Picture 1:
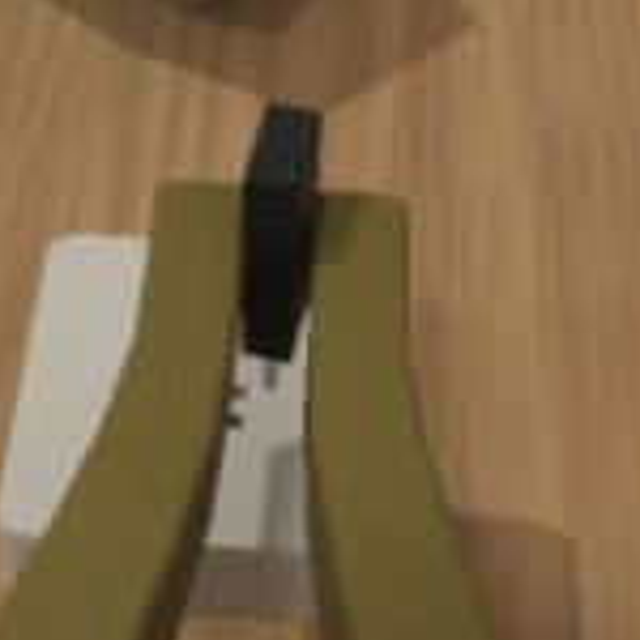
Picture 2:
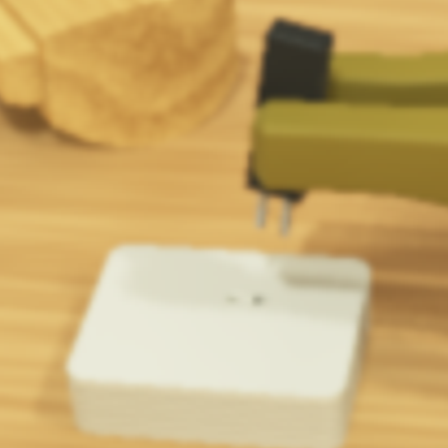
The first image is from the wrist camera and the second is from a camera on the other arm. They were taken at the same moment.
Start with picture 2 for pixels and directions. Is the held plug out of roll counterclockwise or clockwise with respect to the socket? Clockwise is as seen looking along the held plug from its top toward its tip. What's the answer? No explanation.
Clockwise
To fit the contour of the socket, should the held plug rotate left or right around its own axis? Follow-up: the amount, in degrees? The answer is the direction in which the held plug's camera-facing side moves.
10° right
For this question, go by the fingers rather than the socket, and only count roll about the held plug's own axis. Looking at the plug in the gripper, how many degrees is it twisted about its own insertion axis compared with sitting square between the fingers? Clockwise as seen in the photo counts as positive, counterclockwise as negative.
10°
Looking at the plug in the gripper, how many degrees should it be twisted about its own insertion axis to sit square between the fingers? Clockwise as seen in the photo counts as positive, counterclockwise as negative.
-10°
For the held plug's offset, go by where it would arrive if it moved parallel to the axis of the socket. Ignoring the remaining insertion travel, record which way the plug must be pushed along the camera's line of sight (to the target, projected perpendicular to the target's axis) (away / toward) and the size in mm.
Toward, 2.5 mm
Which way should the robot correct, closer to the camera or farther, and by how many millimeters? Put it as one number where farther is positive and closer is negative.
-2.5 mm
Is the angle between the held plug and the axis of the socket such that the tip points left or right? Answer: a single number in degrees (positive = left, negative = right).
9
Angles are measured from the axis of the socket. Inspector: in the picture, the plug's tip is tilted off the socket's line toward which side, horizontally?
Left
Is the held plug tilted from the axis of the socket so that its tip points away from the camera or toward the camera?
Away
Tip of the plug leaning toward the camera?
No
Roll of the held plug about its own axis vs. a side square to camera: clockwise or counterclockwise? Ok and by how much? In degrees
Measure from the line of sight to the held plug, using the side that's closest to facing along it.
Hard to tell from this view: somewhere between 53° clockwise and 5° clockwise. I'd look again from closer, or from another side.
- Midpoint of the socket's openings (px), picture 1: (236, 405)
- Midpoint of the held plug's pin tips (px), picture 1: (274, 366)
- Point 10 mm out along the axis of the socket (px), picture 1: (241, 332)
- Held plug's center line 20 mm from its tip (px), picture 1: (280, 232)
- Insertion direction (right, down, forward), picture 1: [-0.11, 0.77, 0.63]
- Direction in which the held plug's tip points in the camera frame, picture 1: [-0.09, 0.66, 0.74]
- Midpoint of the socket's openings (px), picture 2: (245, 297)
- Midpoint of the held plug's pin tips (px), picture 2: (272, 229)
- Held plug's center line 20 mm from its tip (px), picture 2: (289, 108)
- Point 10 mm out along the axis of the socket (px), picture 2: (242, 238)
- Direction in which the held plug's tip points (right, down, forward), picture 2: [-0.10, 0.73, 0.68]
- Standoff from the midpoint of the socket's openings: 9.5 mm
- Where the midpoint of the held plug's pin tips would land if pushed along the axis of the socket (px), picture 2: (274, 285)
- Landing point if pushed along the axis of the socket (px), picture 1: (269, 436)
